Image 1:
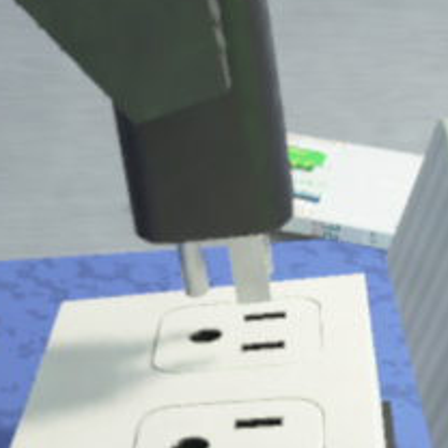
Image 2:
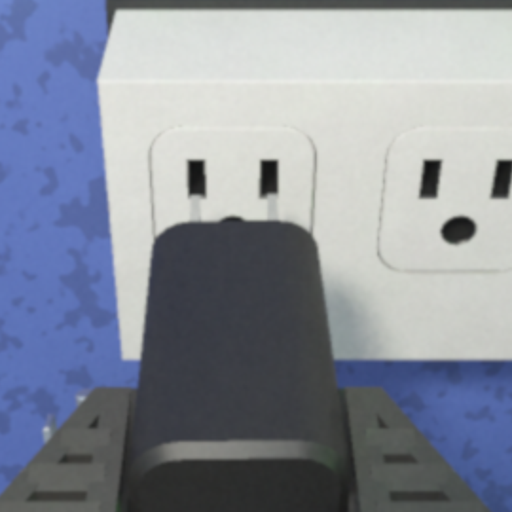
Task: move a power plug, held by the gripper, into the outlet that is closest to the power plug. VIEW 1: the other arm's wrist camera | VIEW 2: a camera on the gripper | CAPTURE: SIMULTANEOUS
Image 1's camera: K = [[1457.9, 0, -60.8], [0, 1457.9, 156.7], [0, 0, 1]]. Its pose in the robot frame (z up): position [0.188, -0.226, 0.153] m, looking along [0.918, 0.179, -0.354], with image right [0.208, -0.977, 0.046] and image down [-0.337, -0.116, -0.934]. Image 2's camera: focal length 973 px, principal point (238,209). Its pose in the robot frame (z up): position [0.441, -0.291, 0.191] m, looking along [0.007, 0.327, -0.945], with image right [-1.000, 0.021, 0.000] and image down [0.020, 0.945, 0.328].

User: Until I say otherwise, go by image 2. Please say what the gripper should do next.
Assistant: It's lined up and straight, so push it straight in.
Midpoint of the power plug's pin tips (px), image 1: (228,290)
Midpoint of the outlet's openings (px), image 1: (236,333)
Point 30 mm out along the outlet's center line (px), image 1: (213,186)
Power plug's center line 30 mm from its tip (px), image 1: (204,142)
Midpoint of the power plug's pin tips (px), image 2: (233,234)
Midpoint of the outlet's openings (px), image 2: (232,203)
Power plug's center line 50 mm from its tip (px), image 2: (238,459)
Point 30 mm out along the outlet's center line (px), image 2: (232,311)
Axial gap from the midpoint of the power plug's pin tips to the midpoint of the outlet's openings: 9.1 mm
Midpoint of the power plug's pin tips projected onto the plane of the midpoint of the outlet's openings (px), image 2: (234,204)
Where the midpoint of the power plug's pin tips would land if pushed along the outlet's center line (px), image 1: (235,333)
